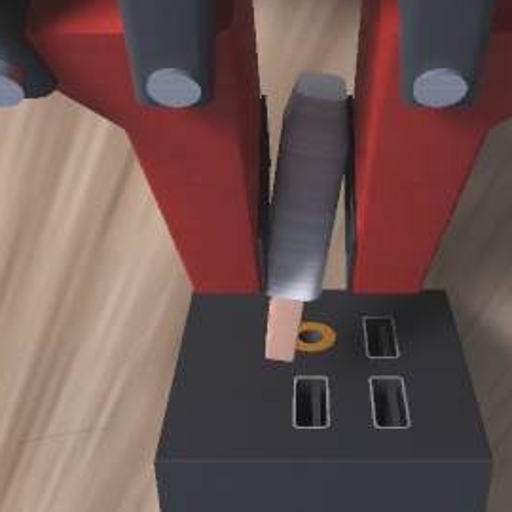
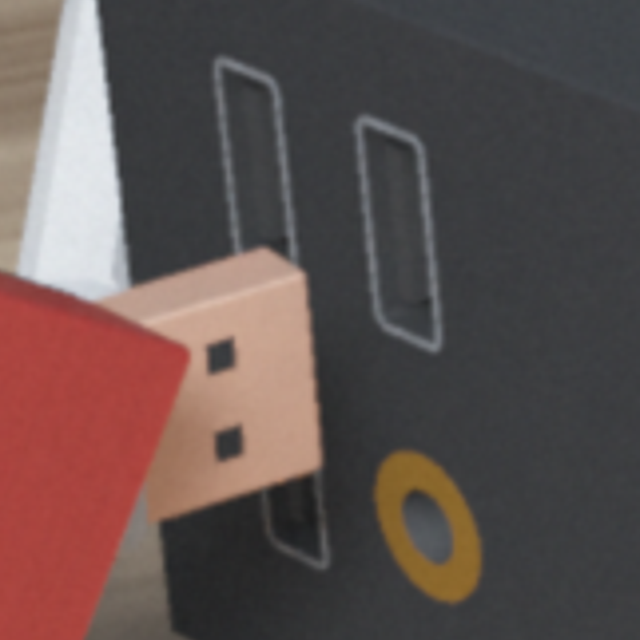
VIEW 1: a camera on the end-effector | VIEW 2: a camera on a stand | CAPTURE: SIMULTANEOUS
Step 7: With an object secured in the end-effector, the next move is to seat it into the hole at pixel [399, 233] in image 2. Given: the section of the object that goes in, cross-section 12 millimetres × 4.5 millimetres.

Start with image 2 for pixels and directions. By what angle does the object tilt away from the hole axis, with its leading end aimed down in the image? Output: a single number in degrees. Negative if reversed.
5
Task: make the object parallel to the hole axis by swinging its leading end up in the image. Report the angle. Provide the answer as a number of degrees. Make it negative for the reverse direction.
5
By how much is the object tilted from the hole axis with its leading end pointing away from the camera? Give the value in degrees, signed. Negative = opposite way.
-7
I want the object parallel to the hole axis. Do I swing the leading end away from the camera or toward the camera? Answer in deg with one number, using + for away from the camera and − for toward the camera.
7
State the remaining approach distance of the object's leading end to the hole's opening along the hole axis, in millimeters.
11.6 mm
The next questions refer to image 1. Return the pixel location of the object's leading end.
[280, 338]
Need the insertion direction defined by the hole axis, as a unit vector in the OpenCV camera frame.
[0.00, 0.86, 0.52]
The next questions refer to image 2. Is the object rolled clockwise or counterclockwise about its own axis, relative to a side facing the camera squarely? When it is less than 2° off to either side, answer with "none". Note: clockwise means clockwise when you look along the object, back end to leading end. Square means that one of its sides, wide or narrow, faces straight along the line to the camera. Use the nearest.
Clockwise
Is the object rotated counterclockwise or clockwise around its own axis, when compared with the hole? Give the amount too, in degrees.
0°
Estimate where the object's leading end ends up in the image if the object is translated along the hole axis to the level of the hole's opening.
[458, 286]
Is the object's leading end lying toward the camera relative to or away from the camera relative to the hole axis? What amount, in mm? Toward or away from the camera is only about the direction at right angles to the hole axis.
Toward, 3.4 mm
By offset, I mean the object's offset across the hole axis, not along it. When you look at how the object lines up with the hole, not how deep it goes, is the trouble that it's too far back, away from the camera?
No
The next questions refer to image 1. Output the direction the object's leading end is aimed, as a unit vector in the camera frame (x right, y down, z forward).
[-0.15, 0.83, 0.53]
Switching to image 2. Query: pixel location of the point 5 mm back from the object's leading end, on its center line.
[216, 382]
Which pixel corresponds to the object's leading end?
[295, 357]
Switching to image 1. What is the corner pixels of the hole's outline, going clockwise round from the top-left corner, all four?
[296, 378], [325, 378], [327, 426], [295, 426]
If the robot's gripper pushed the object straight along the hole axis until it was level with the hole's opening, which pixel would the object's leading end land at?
[281, 394]
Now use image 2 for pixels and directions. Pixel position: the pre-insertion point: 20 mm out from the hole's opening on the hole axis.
[116, 354]
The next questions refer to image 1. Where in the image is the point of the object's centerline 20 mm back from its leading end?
[298, 230]
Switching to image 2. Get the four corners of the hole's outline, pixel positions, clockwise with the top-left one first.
[360, 120], [418, 144], [437, 346], [380, 320]
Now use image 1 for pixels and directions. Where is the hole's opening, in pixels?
[311, 401]
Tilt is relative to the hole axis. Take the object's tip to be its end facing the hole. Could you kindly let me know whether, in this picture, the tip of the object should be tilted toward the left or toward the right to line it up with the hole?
The tip should be tilted toward the right.
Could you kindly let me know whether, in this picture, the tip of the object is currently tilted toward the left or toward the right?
The tip is tilted toward the left.
